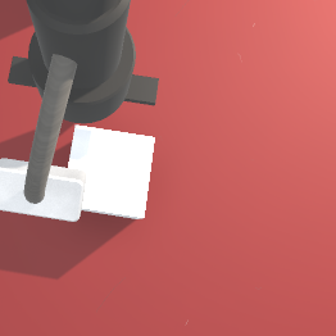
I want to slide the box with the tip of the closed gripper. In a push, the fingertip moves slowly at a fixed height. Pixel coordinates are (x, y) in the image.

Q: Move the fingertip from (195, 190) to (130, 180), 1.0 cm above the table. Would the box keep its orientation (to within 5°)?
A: Yes
